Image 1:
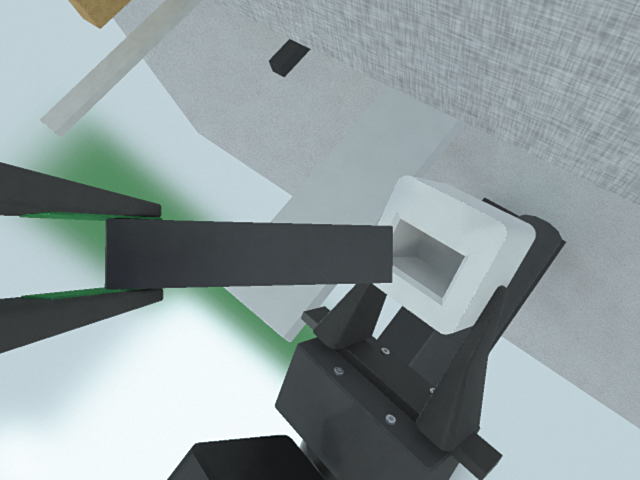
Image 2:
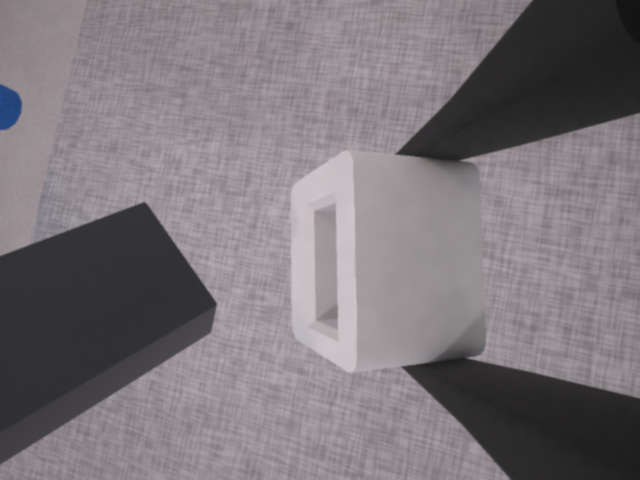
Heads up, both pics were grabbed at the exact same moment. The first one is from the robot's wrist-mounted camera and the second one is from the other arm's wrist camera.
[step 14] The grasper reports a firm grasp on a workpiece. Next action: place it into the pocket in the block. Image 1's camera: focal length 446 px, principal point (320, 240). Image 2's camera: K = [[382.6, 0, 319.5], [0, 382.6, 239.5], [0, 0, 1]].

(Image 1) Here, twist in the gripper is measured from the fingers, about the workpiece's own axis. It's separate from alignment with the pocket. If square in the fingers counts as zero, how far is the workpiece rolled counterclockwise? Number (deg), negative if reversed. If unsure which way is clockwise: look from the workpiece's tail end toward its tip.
-1
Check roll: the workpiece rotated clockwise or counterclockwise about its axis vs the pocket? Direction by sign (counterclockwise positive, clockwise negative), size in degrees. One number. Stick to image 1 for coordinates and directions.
28
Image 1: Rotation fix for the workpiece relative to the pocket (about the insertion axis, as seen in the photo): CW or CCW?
CW
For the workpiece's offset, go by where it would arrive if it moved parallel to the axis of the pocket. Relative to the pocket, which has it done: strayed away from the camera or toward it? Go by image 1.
toward
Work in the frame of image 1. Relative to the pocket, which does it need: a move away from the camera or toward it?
away
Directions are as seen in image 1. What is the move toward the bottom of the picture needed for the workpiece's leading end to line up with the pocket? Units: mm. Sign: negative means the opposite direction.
2
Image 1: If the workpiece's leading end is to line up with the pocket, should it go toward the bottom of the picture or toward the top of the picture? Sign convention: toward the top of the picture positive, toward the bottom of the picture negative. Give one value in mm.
-2
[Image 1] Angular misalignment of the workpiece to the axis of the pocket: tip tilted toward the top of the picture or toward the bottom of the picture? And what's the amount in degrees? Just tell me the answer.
down, 2°
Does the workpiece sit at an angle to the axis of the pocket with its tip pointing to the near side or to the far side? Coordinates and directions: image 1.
near side
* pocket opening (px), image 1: (418, 257)
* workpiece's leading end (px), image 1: (371, 253)
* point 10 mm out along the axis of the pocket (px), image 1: (405, 257)
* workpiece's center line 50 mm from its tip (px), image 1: (225, 252)
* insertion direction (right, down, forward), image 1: [0.65, 0.00, 0.76]
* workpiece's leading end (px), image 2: (180, 268)
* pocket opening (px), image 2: (320, 265)
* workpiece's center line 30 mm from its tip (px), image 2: (42, 337)
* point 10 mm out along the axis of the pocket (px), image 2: (284, 266)
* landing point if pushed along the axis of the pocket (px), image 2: (316, 265)
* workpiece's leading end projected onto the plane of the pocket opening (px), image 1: (420, 251)
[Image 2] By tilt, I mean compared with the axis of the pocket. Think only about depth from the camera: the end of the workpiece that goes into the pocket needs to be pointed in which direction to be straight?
Toward the camera
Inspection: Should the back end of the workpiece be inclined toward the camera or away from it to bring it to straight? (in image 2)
The back end should be inclined 14° away from the camera.
